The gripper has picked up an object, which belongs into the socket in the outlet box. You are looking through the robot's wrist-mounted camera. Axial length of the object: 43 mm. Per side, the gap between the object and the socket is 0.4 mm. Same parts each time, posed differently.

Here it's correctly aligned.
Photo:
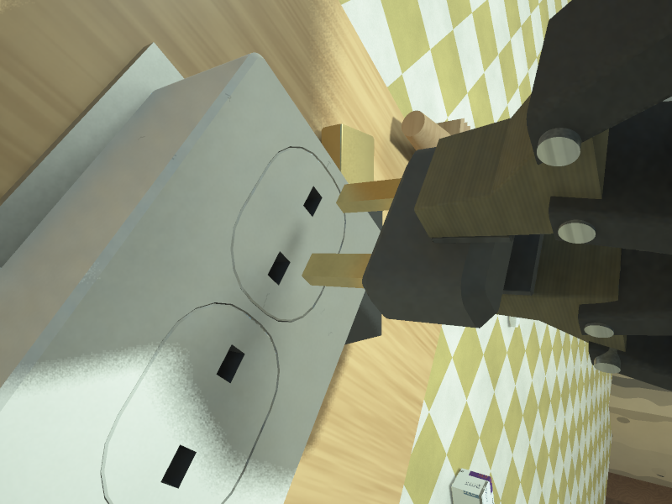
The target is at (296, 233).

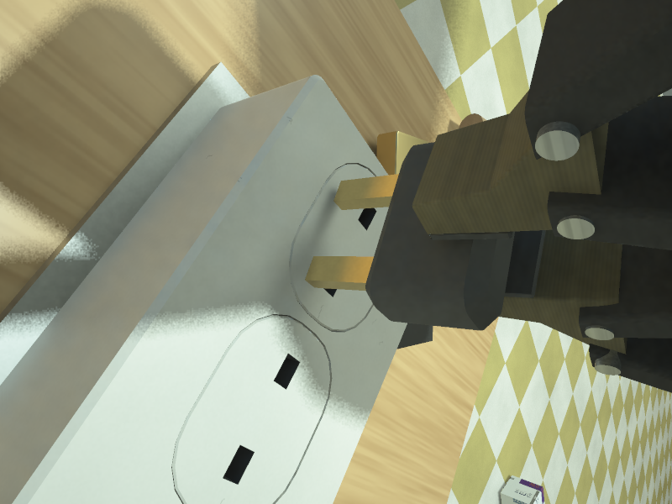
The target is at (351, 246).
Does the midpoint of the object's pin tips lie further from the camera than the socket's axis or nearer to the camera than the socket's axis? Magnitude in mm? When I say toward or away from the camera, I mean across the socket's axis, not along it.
11.9 mm nearer
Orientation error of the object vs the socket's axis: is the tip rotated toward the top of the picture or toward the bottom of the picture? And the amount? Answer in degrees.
2° down
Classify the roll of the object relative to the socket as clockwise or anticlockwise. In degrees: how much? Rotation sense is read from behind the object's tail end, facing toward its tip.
7° anticlockwise
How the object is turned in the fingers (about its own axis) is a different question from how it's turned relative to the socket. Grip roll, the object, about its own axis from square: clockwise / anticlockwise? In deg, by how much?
7° anticlockwise
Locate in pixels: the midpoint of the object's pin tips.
(326, 232)
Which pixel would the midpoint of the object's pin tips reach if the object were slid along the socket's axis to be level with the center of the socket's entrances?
(319, 232)
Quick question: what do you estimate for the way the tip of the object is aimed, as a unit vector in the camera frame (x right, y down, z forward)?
[-0.80, 0.00, 0.60]

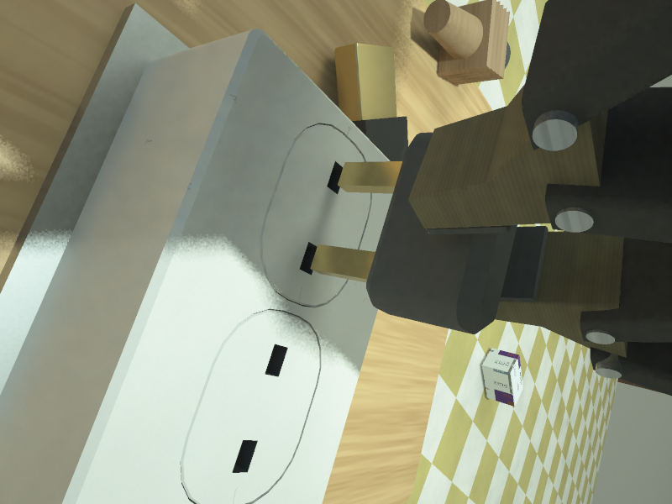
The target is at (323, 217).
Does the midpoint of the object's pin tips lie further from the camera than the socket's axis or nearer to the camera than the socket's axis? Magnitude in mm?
0.1 mm further
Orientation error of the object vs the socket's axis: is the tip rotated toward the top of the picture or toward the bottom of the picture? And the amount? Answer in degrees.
0°
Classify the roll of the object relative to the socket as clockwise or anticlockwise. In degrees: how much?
0°
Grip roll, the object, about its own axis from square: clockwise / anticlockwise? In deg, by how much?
17° anticlockwise
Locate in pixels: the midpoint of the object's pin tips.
(331, 217)
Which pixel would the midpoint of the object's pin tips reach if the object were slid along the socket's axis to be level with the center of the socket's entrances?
(323, 216)
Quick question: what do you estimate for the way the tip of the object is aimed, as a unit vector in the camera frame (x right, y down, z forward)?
[-0.77, -0.11, 0.63]

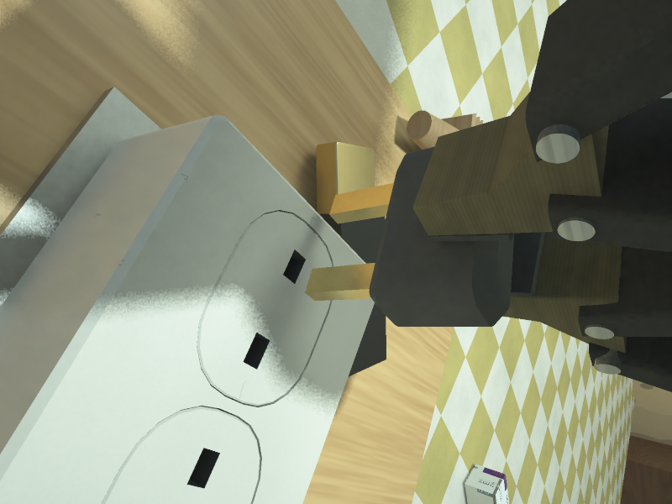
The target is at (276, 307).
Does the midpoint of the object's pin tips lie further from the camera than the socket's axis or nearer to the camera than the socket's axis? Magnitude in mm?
8.2 mm further
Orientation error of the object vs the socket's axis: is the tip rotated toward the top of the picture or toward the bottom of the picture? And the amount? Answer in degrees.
8° down
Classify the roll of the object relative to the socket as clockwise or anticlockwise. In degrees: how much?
1° clockwise
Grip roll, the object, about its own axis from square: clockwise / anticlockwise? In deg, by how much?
4° anticlockwise
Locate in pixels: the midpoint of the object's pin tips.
(324, 245)
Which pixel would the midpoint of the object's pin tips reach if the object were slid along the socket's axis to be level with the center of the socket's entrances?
(306, 244)
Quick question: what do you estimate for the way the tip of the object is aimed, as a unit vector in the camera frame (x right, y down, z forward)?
[-0.82, 0.10, 0.57]

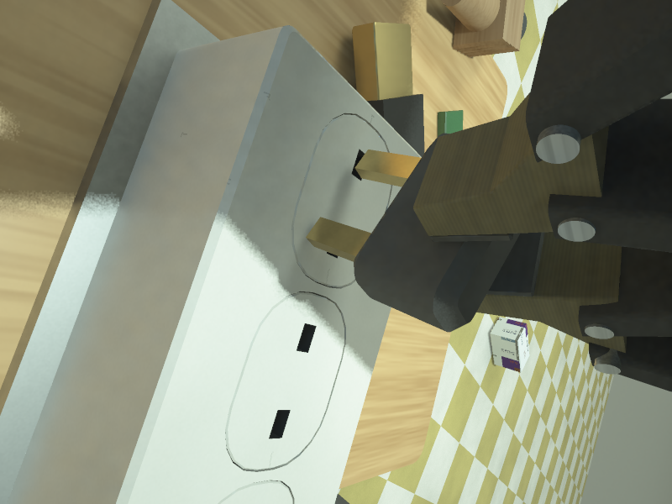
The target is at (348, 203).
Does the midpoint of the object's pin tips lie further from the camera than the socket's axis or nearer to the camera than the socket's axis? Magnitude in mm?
6.4 mm nearer
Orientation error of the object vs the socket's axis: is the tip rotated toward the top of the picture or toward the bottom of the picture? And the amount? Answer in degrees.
6° up
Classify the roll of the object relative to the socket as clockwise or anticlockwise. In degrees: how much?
17° clockwise
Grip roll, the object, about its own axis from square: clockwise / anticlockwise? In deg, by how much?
3° anticlockwise
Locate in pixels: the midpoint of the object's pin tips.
(340, 196)
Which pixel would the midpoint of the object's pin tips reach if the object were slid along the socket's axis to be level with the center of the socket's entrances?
(333, 195)
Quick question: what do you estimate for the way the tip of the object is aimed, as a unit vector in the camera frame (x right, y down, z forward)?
[-0.70, -0.27, 0.66]

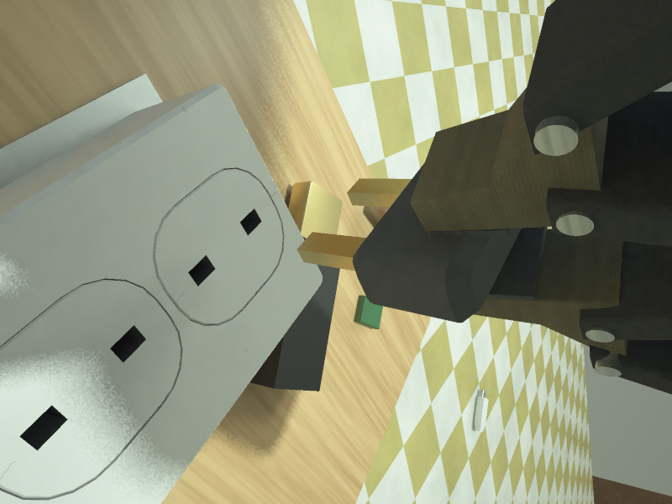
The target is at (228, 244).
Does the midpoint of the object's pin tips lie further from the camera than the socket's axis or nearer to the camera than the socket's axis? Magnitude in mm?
6.9 mm further
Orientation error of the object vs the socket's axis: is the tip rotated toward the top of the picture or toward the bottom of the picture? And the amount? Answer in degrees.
6° up
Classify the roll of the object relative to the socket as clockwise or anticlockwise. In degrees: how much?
3° anticlockwise
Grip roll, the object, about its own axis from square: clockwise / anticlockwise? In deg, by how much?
12° clockwise
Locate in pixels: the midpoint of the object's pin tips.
(331, 217)
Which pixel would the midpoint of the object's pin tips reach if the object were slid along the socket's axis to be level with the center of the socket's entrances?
(245, 222)
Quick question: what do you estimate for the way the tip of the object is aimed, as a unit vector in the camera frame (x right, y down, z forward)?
[-0.77, -0.11, 0.63]

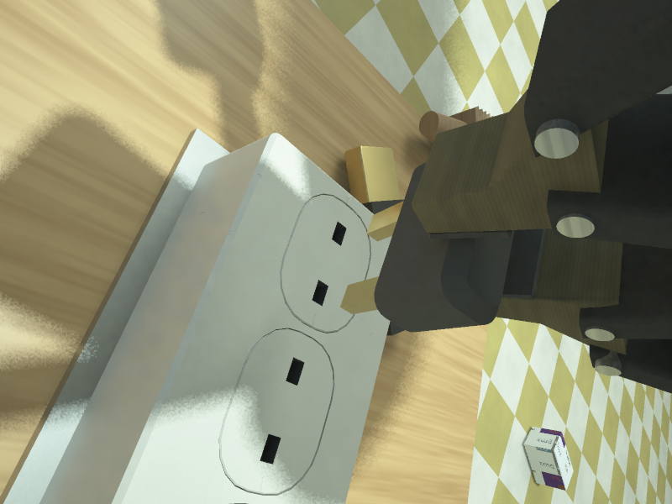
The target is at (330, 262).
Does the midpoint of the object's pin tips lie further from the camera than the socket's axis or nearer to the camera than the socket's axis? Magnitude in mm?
14.9 mm nearer
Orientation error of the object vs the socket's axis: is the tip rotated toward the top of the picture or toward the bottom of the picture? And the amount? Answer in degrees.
8° down
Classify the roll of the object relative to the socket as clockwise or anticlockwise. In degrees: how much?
4° clockwise
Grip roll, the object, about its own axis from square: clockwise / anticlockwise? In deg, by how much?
4° anticlockwise
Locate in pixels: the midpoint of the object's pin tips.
(362, 262)
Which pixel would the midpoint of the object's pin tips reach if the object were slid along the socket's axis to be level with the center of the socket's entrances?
(295, 269)
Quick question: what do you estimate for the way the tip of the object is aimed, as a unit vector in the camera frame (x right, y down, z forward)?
[-0.54, 0.22, 0.82]
